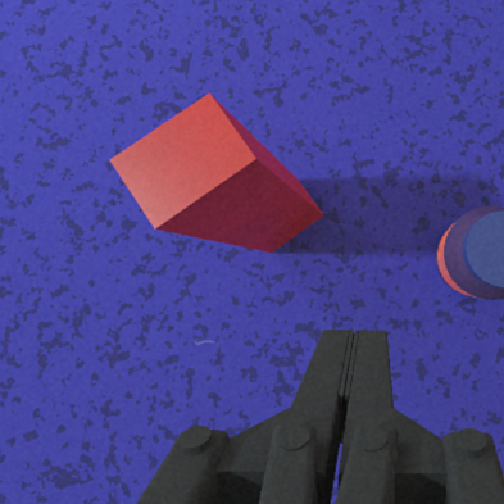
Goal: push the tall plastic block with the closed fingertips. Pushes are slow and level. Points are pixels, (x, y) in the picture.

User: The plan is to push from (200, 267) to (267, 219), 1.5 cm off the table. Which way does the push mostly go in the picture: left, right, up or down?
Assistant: right

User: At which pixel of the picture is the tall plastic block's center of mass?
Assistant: (249, 196)

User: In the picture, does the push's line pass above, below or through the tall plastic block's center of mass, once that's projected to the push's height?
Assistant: Through it

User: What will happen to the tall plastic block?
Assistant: It slides along with almost no turn.
